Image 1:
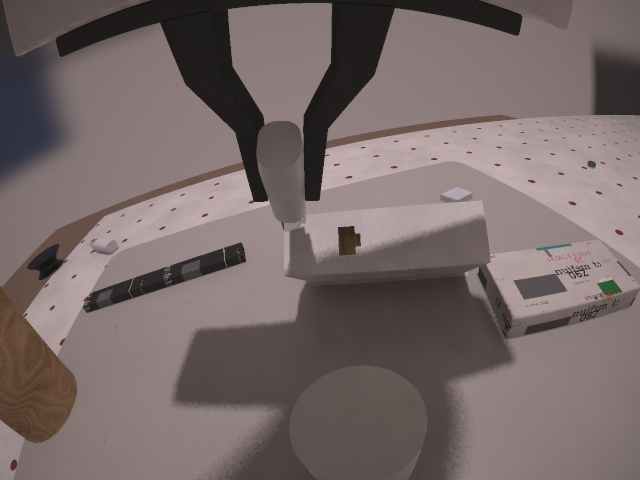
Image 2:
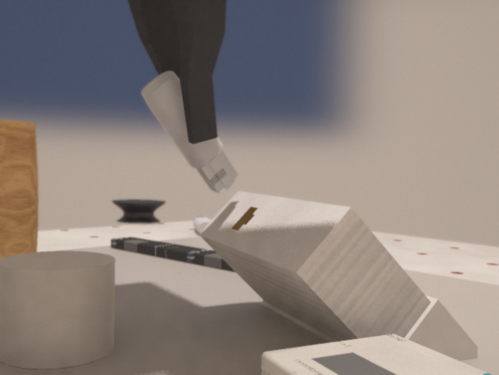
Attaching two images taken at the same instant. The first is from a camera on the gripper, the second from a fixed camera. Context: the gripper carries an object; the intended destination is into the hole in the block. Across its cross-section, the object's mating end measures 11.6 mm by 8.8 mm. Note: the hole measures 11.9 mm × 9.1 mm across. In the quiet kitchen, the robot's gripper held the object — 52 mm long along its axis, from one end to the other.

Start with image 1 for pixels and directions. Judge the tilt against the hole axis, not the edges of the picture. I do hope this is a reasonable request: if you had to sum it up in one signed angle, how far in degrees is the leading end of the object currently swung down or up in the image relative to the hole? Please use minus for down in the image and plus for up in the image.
-5°

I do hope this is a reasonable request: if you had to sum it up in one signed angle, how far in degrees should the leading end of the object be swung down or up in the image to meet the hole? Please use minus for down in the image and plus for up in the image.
+5°

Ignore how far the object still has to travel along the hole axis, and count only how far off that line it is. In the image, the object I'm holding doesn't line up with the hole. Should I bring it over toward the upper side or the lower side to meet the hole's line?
lower

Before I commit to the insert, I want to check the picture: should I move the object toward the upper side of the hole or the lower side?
Move it toward the lower side in the picture.

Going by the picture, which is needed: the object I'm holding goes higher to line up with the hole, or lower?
lower

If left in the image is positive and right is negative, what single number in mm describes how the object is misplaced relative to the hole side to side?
+20.2 mm

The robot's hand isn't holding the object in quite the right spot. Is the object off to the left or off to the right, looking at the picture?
It's off to the left.

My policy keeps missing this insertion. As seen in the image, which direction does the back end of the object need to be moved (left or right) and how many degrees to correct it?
Left, 15 degrees

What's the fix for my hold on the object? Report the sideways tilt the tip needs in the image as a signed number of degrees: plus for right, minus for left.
15°

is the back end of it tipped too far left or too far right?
right
